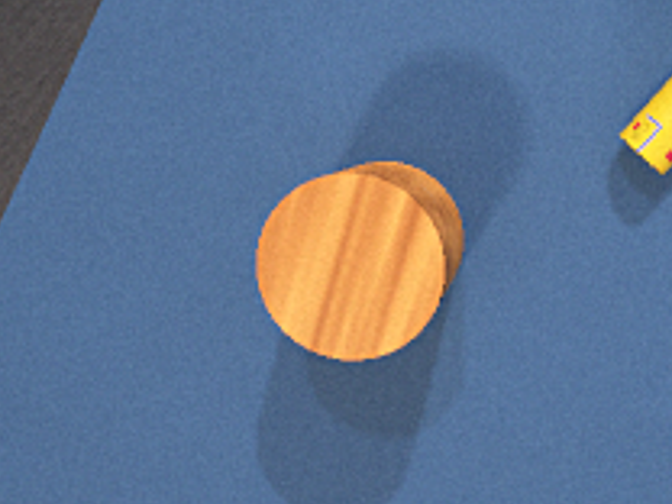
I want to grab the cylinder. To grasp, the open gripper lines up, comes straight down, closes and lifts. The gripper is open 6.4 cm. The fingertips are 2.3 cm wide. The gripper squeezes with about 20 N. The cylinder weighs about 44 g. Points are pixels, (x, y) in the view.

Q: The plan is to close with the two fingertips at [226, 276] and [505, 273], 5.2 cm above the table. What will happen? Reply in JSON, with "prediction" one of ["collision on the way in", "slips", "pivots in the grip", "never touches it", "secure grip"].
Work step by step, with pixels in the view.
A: Way in: clear.
Between the pads: nothing. They close 0.4 cm short of it.
Answer: {"prediction": "never touches it"}
